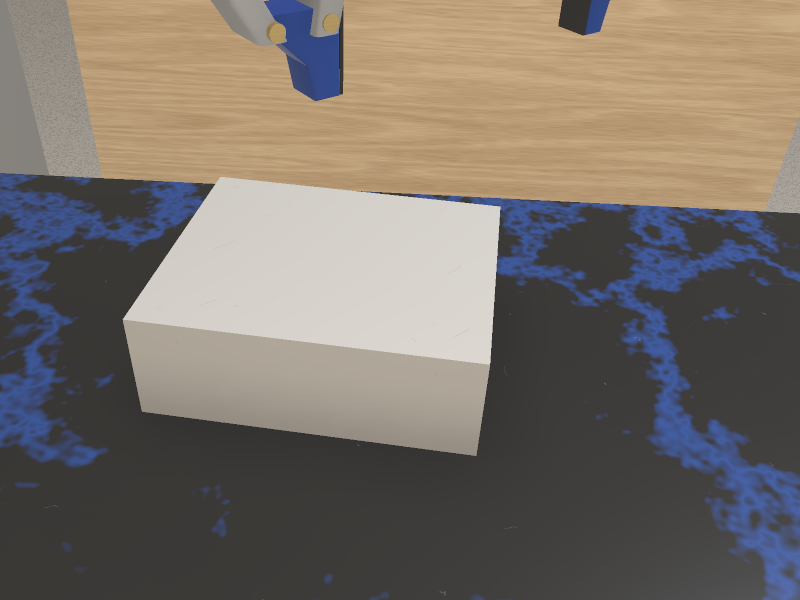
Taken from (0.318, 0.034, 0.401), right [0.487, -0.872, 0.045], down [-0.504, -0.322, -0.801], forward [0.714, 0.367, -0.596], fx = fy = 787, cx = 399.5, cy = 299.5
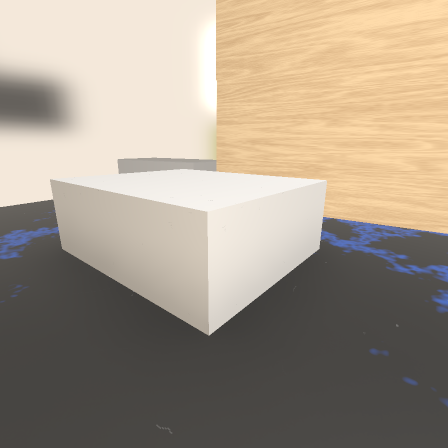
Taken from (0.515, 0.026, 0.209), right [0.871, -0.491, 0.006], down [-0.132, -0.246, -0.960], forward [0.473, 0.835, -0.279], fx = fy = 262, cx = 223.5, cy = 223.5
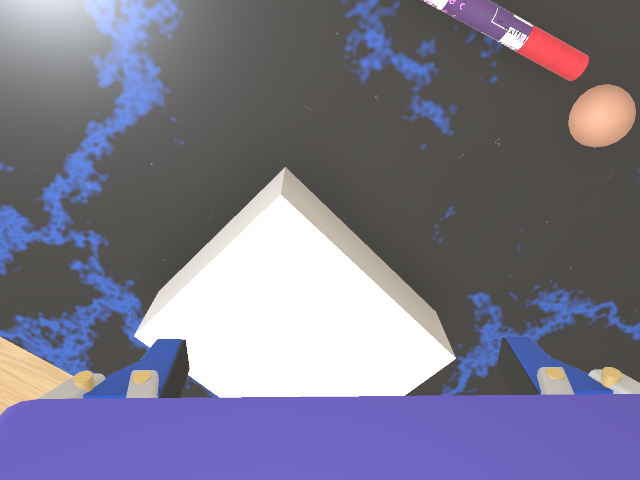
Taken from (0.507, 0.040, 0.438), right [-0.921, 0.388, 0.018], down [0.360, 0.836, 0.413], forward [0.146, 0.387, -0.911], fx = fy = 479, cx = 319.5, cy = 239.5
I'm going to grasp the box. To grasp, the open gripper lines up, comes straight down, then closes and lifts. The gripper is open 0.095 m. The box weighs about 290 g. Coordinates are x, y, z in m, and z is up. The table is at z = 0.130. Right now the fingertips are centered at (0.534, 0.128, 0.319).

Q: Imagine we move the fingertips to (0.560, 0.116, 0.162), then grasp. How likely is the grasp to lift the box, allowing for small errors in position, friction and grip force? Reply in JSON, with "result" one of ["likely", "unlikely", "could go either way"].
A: {"result": "unlikely"}

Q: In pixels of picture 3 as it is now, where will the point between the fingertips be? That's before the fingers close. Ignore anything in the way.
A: (280, 187)

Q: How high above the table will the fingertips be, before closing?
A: 0.032 m
